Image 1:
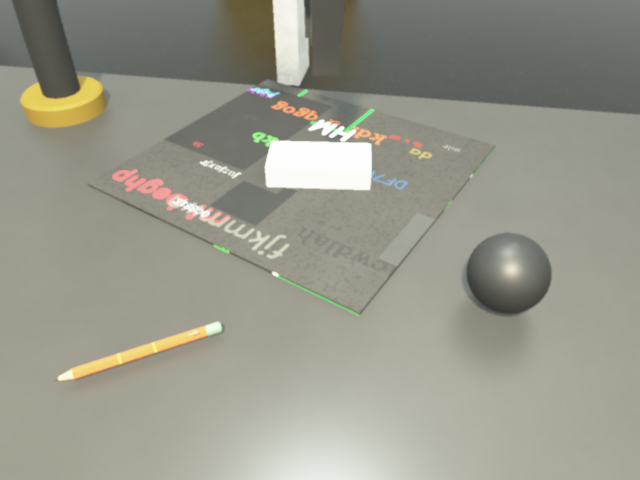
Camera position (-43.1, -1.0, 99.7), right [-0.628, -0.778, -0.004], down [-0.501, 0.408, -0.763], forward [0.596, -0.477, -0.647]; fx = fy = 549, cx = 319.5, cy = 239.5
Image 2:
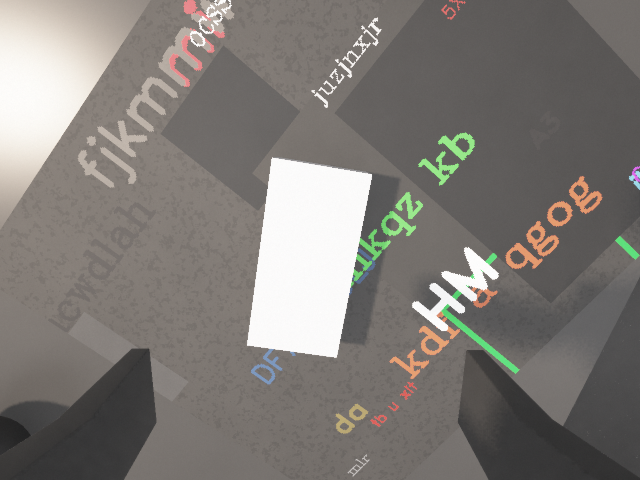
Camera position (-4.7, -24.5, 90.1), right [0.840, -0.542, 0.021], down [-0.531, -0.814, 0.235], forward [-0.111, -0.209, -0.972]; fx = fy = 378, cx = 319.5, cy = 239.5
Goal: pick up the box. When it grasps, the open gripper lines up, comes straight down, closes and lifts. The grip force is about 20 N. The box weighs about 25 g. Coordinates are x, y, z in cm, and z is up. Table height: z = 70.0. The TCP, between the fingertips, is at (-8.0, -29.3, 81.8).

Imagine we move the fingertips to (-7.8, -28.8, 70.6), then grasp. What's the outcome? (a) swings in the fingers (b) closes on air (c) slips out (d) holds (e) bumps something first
d

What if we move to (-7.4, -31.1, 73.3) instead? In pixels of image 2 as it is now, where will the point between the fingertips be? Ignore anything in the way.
(340, 299)

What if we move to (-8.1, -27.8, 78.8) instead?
(278, 295)

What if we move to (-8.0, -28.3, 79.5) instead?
(290, 314)

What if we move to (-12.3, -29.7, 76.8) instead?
(222, 368)

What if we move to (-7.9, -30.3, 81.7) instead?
(330, 413)

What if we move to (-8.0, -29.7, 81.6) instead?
(317, 393)
